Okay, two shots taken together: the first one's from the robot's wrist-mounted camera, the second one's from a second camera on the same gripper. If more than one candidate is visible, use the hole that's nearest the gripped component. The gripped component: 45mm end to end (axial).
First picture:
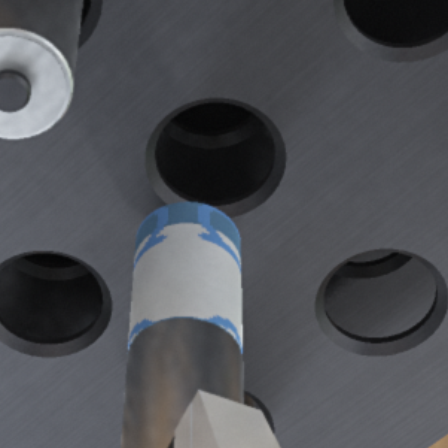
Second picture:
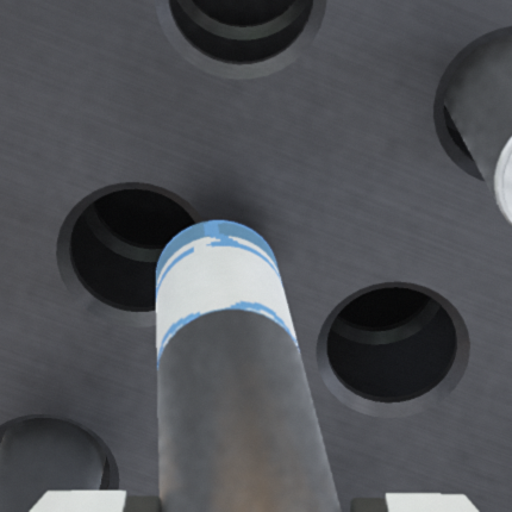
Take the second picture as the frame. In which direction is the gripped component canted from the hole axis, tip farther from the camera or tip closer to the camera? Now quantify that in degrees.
farther, 1°
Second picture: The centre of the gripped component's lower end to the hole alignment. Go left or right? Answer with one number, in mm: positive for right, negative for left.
-7.3
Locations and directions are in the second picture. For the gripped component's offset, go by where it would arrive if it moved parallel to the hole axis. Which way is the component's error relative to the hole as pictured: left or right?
Right
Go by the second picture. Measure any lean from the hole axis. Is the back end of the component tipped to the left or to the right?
right
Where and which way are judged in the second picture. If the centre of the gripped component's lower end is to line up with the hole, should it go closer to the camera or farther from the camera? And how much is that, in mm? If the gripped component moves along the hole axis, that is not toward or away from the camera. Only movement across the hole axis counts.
farther, 1.4 mm
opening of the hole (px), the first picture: (215, 160)
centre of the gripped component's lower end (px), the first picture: (188, 240)
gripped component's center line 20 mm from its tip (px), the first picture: (184, 383)
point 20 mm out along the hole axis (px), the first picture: (222, 277)
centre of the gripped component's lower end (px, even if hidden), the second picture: (216, 275)
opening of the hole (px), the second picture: (135, 256)
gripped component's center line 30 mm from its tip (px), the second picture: (244, 479)
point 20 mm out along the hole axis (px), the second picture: (107, 368)
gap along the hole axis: 4.1 mm
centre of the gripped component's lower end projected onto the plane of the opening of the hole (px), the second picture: (218, 255)
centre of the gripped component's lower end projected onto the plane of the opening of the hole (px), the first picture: (187, 218)
